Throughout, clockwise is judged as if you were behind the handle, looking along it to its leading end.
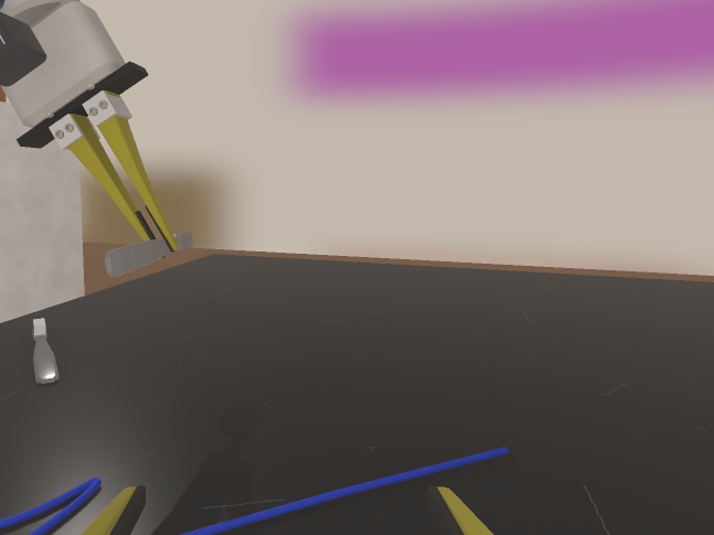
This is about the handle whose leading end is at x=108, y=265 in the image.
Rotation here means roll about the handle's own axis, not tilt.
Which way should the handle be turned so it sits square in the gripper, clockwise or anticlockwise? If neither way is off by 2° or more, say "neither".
Clockwise
